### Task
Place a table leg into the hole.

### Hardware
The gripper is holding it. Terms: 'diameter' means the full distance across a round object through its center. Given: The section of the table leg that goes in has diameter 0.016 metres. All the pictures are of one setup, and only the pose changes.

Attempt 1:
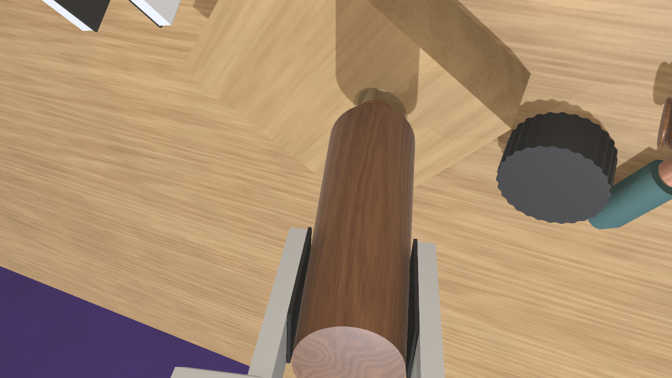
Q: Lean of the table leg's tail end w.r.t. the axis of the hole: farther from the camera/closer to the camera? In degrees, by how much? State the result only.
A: 22.8 deg closer
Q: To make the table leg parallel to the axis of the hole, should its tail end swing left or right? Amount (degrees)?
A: 10.2 deg left

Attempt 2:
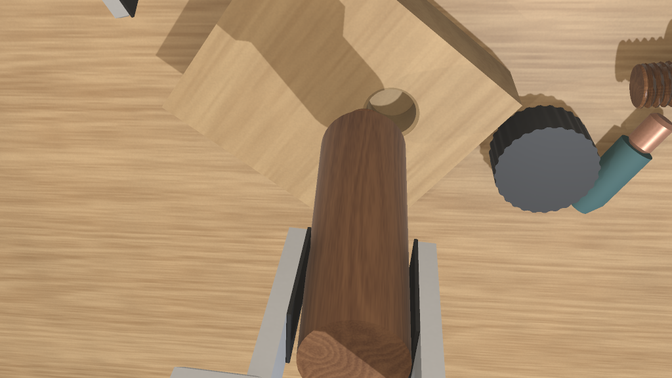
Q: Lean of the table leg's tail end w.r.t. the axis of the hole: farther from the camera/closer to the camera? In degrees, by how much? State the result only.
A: 4.5 deg closer
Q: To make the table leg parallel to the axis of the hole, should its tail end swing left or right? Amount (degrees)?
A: 2.3 deg left

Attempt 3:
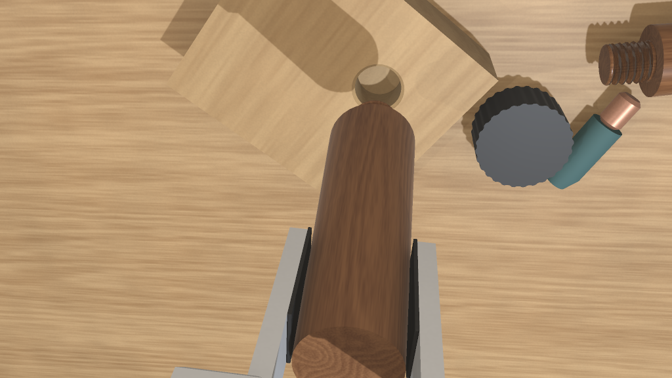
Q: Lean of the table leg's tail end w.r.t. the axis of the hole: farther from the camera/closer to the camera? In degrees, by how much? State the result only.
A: 0.0 deg
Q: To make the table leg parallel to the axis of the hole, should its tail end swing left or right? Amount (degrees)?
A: 0.0 deg
